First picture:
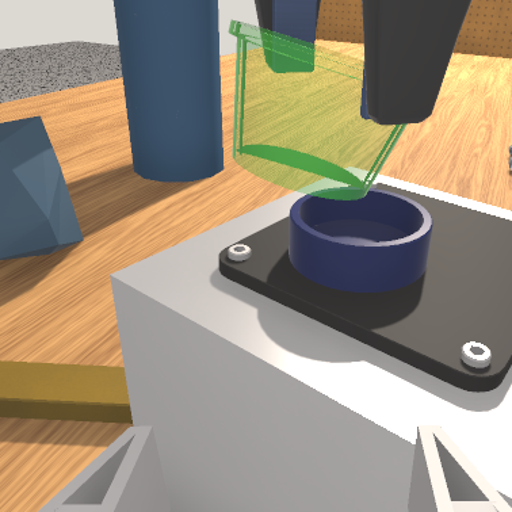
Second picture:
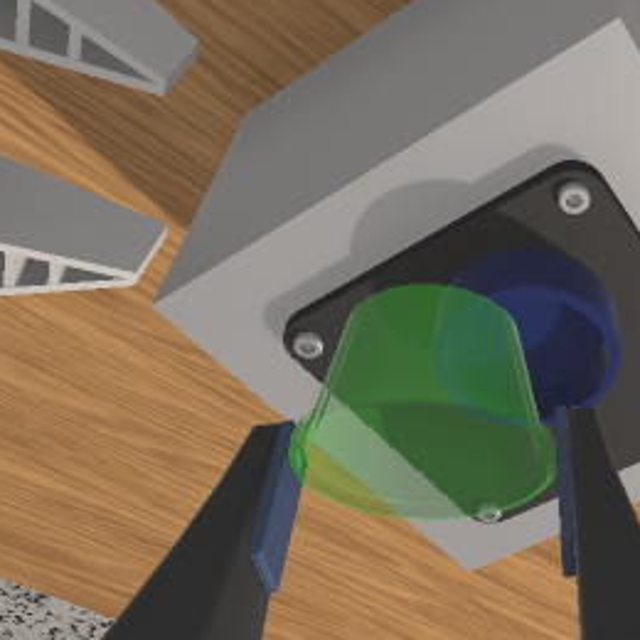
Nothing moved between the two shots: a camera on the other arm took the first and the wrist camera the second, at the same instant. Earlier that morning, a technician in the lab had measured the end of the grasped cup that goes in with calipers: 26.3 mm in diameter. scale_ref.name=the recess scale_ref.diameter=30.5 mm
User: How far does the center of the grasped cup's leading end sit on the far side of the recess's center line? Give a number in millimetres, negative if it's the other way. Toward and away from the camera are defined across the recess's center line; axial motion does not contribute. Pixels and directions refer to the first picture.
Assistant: -22.0
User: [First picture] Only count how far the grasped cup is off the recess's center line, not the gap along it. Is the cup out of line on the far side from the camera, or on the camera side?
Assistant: On the camera side, 22.0 mm.
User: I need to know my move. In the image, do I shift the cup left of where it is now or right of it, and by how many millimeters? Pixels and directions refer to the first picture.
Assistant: Right of it, 13.4 mm
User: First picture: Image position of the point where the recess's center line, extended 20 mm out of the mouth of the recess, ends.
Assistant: x=367, y=133
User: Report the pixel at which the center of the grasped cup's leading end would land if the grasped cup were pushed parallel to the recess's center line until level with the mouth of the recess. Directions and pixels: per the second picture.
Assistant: x=440, y=269
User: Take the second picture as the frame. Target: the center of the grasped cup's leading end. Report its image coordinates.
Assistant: x=433, y=336
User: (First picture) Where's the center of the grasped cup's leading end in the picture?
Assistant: x=300, y=171
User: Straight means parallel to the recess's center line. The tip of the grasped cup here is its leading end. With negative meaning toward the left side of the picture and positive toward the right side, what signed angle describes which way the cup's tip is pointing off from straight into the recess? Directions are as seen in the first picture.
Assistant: -14°
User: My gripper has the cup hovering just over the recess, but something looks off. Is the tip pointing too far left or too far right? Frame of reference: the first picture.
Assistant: Too far left.
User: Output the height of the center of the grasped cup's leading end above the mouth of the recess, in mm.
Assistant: 17.9 mm
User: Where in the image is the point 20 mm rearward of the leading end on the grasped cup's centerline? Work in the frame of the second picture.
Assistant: x=426, y=451
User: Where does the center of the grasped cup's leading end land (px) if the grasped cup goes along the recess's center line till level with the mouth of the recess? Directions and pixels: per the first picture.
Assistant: x=298, y=253
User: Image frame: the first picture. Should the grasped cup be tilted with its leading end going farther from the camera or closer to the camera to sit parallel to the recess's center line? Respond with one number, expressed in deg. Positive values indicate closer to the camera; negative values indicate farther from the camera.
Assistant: -6
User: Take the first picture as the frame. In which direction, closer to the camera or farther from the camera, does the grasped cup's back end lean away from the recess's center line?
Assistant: farther
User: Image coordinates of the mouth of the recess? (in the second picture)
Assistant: x=527, y=362
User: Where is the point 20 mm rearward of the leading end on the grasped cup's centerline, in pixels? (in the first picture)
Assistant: x=331, y=67
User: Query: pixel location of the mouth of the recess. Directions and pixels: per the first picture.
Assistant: x=361, y=213
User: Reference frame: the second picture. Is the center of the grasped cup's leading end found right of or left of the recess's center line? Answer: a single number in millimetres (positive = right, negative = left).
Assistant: -16.0
